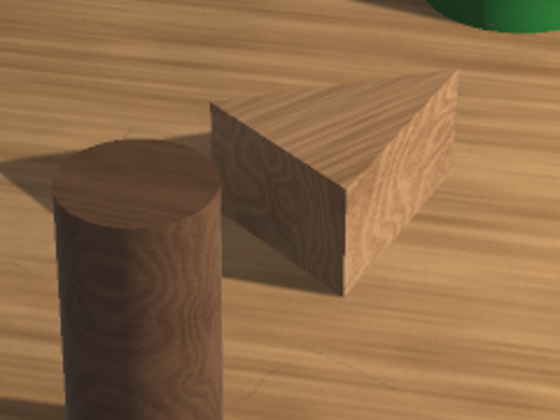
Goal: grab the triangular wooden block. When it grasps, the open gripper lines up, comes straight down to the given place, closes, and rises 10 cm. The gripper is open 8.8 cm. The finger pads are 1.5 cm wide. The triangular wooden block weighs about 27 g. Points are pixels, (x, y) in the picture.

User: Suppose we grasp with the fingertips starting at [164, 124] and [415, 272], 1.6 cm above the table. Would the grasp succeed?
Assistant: Yes.
